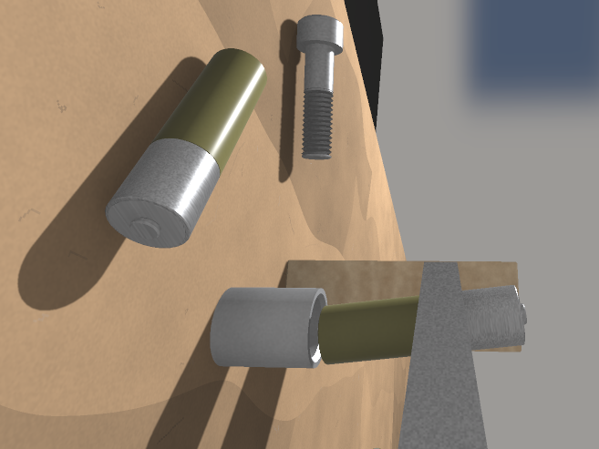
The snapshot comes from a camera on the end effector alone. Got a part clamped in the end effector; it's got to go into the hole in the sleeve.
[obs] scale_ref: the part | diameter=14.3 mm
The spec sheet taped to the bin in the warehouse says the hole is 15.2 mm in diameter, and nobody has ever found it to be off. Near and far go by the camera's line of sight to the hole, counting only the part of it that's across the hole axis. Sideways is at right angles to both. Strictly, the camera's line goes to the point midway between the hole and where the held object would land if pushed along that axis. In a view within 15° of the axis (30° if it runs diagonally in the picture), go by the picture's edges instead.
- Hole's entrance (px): [318, 327]
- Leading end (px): [325, 334]
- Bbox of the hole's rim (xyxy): [310, 297, 325, 357]
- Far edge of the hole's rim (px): [325, 327]
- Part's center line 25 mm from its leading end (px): [421, 324]
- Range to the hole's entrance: 13.6 cm
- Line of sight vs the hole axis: 76 degrees
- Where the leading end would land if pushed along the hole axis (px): [312, 334]
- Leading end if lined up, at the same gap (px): [331, 327]
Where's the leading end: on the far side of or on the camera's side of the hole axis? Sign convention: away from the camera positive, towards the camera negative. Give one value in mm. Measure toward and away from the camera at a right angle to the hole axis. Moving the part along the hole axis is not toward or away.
-5.3
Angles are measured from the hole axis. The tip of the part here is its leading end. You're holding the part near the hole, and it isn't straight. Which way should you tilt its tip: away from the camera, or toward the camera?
toward
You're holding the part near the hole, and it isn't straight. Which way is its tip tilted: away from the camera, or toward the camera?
away
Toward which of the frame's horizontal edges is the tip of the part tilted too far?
Toward the bottom edge
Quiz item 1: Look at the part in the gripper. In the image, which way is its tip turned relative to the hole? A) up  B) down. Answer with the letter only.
B
